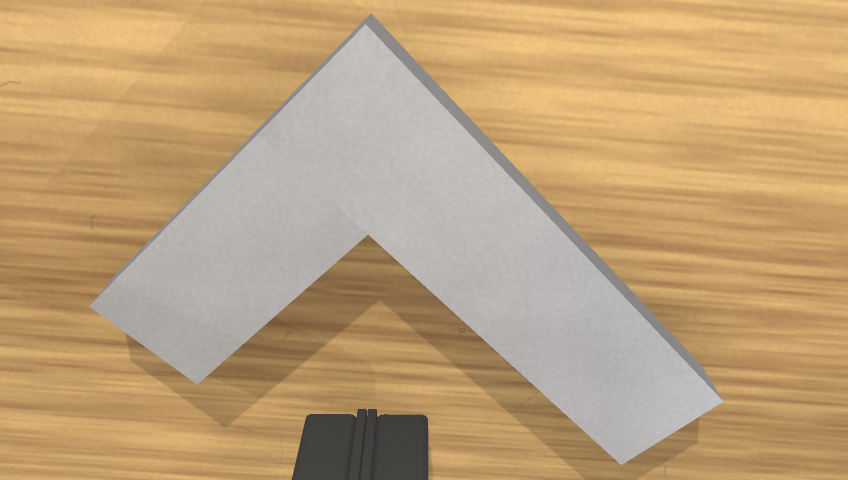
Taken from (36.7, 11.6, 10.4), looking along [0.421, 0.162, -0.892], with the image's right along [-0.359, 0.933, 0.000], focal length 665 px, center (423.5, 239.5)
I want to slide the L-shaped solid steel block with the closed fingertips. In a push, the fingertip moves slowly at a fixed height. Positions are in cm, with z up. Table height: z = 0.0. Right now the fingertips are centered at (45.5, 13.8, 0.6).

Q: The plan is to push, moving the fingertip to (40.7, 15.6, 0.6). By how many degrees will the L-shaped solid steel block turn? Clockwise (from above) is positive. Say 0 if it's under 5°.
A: -31
